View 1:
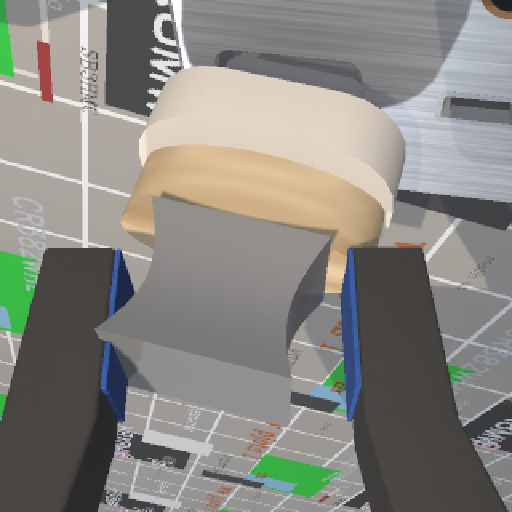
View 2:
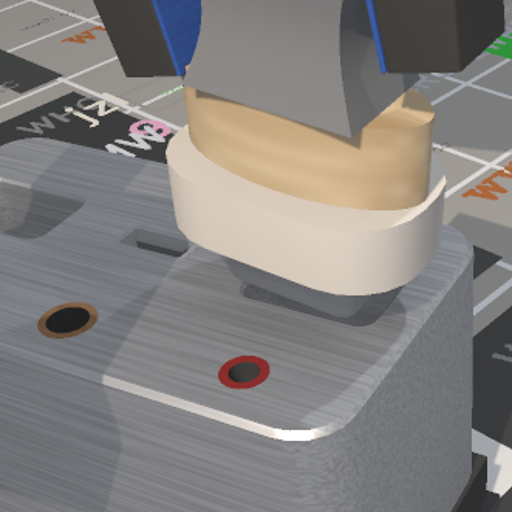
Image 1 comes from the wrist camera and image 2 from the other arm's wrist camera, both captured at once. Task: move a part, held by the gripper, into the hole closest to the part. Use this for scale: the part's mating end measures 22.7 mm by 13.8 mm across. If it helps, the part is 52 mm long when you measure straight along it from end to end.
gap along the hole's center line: 2 mm
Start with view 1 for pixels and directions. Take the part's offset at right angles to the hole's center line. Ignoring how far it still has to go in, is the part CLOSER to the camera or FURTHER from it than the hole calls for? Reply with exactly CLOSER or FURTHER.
CLOSER
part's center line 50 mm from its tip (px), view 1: (203, 366)
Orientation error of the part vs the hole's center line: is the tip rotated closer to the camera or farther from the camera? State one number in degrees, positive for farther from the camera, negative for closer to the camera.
-1
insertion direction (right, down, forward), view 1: [0.16, -0.87, 0.46]
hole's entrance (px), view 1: (287, 90)
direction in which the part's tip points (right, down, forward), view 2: [-0.04, 0.68, 0.73]
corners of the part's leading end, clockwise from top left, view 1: (231, 53), (363, 80), (355, 136), (234, 110)
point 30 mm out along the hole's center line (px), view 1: (256, 238)
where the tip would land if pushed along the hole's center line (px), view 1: (297, 87)
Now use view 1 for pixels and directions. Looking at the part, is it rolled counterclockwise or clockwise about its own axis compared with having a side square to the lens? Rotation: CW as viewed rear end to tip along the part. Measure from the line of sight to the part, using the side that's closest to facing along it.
counterclockwise
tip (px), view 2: (309, 275)
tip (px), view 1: (295, 96)
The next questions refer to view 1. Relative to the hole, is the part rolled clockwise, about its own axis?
yes
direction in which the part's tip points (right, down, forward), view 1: [0.25, -0.86, 0.45]
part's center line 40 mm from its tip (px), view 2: (300, 14)
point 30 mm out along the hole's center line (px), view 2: (300, 99)
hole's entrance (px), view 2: (322, 284)
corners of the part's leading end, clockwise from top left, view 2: (227, 274), (273, 233), (390, 275), (348, 321)
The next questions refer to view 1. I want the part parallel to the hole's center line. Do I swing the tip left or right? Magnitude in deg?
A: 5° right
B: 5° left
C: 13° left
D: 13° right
B
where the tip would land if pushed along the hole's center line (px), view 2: (310, 285)
